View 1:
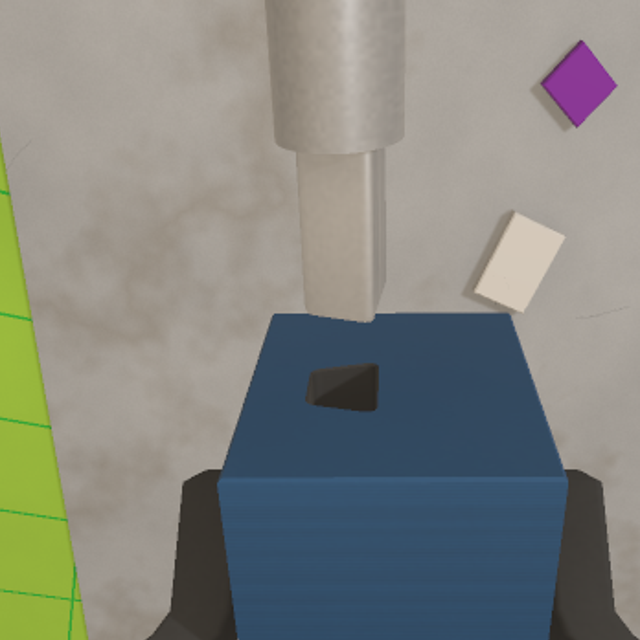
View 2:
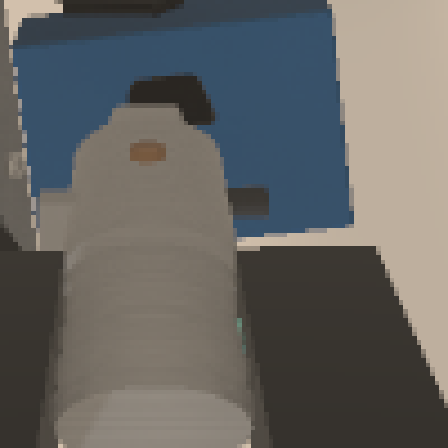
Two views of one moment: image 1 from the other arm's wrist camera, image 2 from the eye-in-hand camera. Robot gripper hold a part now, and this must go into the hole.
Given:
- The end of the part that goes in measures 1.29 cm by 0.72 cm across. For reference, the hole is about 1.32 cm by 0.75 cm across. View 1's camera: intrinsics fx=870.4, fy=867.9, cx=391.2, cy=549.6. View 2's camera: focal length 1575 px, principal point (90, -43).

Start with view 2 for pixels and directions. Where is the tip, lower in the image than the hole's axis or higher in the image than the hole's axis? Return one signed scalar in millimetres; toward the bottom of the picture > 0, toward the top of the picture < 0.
1
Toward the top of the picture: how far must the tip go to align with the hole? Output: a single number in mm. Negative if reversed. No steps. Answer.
1
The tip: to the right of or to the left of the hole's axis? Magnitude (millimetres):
left, 3 mm
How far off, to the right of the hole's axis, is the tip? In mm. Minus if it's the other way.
-3
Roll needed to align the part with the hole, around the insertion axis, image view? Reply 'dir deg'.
ccw 5.6
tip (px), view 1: (346, 301)
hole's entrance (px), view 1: (343, 386)
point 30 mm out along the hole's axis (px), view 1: (332, 87)
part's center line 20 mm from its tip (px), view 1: (339, 82)
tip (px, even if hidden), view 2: (146, 130)
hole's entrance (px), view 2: (167, 102)
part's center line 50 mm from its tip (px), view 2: (149, 252)
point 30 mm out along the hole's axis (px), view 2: (171, 161)
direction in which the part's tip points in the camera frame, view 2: [0.03, -0.15, 0.99]
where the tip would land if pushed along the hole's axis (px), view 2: (146, 110)
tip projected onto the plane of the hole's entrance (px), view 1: (349, 397)
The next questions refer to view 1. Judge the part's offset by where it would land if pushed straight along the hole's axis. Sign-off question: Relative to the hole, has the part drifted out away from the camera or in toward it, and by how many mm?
In toward the camera, 3 mm
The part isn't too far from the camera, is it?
No, it isn't.
